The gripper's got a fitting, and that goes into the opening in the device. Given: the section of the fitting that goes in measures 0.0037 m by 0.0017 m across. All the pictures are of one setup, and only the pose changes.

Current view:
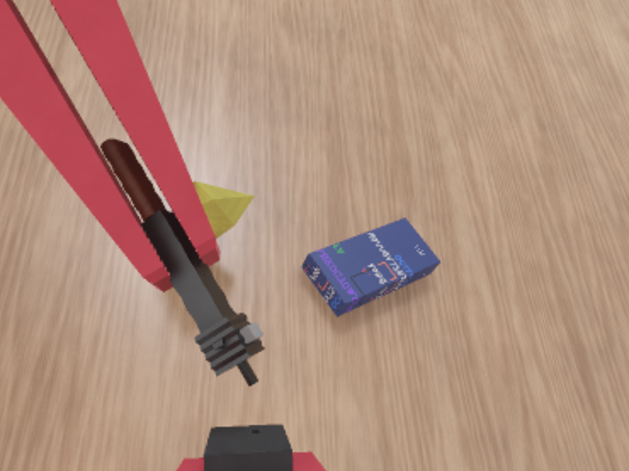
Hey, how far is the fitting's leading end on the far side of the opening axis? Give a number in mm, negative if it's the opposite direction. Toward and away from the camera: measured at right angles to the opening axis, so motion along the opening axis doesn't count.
1.3
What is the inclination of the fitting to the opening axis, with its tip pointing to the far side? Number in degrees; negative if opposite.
-6
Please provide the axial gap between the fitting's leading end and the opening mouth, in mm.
10.0

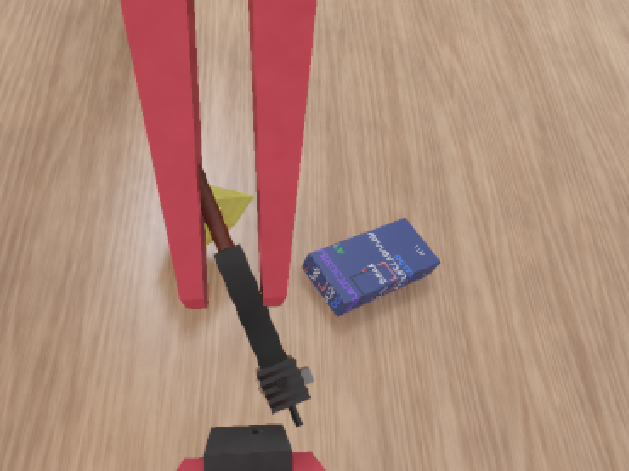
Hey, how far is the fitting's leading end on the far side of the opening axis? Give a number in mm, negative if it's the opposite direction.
2.6
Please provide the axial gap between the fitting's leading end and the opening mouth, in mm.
0.5

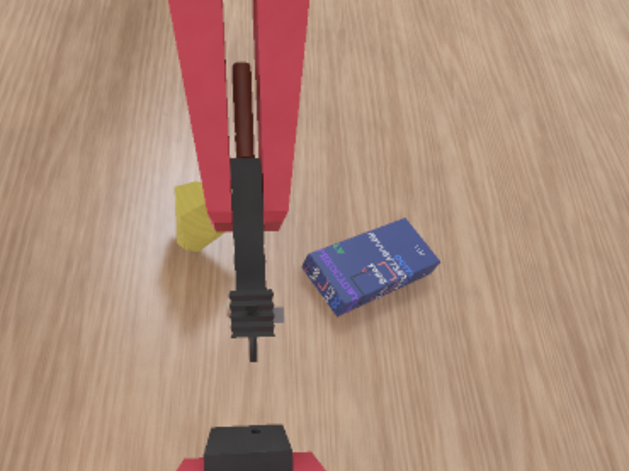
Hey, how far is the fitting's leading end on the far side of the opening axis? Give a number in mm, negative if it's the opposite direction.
0.0
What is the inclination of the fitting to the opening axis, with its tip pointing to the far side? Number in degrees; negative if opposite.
0
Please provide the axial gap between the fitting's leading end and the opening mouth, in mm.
14.9

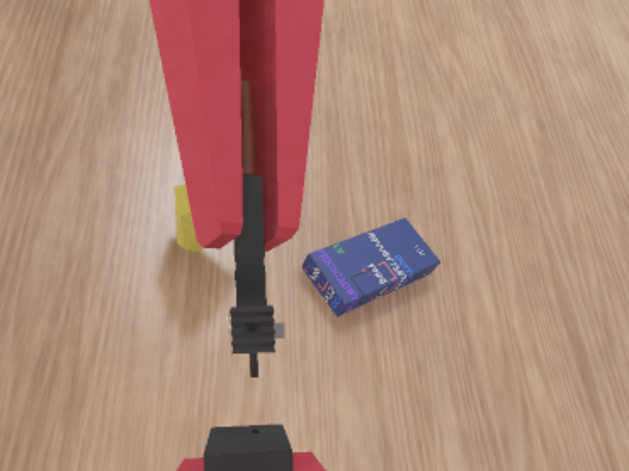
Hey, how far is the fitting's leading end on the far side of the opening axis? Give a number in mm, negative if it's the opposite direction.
-0.1
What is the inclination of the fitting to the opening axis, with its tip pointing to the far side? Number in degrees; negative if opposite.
0
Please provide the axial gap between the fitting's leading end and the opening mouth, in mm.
11.7

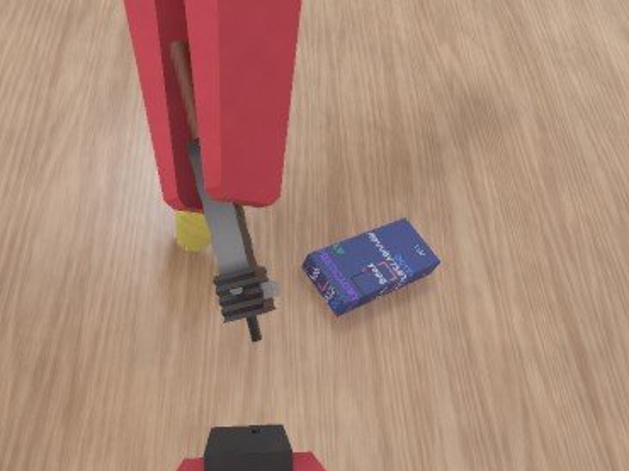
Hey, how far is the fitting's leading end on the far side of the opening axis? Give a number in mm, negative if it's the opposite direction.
-0.5
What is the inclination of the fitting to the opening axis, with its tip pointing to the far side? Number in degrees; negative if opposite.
2
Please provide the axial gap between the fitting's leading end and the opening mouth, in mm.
19.2

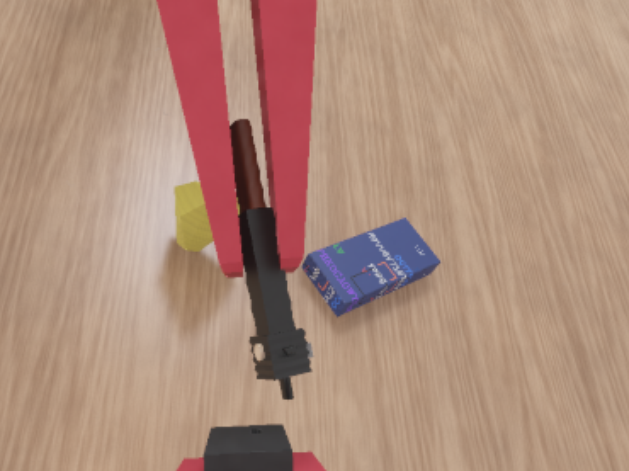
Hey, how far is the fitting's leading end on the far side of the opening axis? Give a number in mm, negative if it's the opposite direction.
3.3
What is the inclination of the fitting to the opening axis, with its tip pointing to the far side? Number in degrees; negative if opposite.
0
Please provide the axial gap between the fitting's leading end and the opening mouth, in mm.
6.2

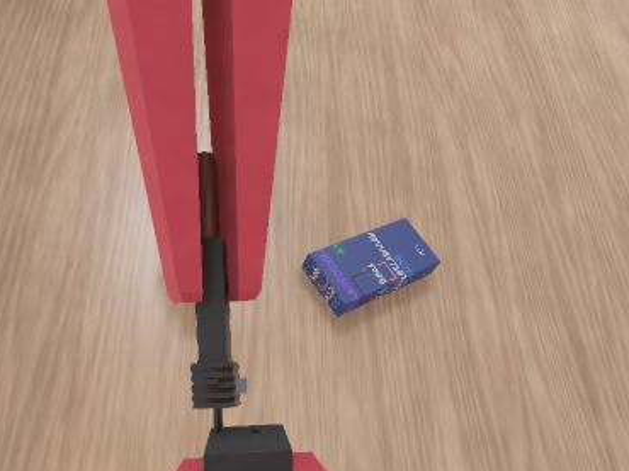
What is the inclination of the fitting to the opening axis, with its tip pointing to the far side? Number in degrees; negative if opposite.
-6
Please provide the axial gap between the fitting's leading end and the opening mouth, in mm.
0.3

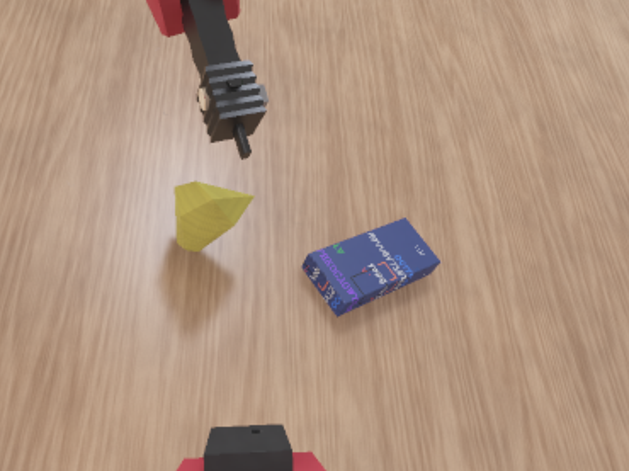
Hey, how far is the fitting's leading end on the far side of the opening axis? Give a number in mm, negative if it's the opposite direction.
-7.0
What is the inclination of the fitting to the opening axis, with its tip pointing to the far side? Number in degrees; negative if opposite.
-2
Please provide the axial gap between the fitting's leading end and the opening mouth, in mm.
54.2
